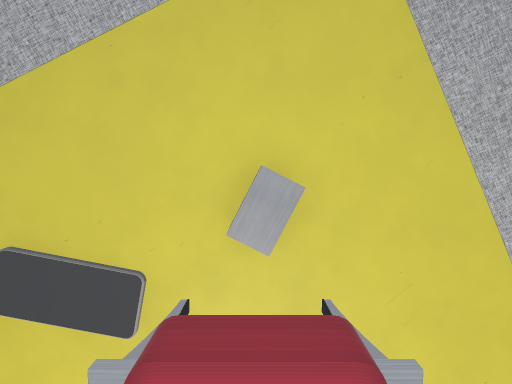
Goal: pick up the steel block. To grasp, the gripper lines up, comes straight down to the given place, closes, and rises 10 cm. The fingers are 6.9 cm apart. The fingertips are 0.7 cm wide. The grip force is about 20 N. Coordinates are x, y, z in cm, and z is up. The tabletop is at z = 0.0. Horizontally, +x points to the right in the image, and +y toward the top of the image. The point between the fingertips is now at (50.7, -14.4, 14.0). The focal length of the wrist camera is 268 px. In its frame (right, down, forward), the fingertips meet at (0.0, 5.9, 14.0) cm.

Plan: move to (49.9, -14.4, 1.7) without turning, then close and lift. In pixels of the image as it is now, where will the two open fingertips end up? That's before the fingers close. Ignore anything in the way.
(213, 240) and (283, 240)

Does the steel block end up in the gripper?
No.
